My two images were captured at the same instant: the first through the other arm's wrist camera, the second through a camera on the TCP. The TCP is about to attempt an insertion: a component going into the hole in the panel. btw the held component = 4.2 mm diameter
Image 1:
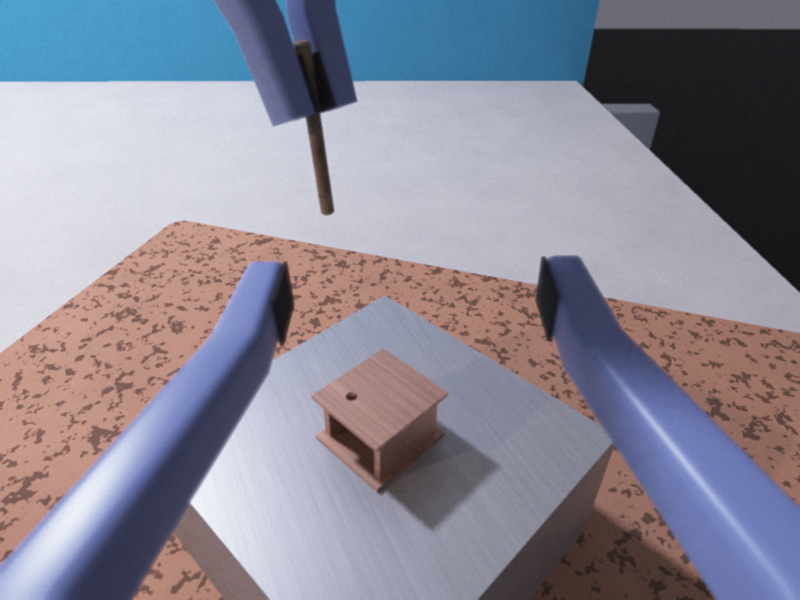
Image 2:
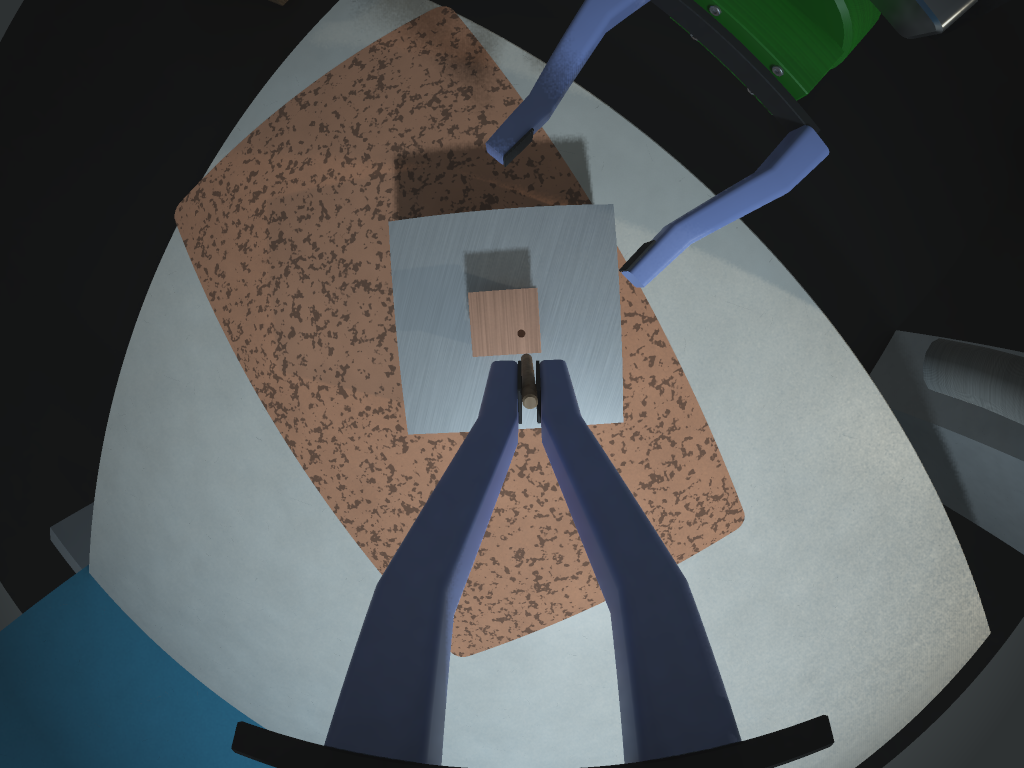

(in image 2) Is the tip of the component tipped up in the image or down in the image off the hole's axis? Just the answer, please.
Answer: Up
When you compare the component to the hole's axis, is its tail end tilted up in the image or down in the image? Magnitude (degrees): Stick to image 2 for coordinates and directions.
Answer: Down, 6 deg
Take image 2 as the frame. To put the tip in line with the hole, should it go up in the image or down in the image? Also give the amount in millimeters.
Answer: Up, 3 mm
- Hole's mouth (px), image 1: [351, 396]
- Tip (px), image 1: [327, 213]
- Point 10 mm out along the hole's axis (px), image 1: [350, 377]
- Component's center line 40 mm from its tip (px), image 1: [306, 73]
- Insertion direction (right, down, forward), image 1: [-0.02, 0.81, 0.59]
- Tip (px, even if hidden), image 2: [526, 358]
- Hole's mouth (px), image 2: [521, 333]
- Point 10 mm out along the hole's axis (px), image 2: [521, 335]
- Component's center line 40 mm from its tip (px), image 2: [529, 392]
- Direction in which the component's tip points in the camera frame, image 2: [0.00, -0.30, 0.96]
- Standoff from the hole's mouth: 77 mm
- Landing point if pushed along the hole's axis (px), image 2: [526, 339]
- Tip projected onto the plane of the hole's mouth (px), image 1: [339, 395]
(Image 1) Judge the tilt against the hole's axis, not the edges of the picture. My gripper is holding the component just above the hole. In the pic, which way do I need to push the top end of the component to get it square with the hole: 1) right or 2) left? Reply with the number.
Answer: 1
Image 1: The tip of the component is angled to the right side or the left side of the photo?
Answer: It is angled to the right side.
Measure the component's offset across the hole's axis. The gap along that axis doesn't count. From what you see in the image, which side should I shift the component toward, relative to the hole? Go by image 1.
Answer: The right
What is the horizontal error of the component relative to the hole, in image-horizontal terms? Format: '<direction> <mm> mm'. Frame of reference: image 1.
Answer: left 4 mm
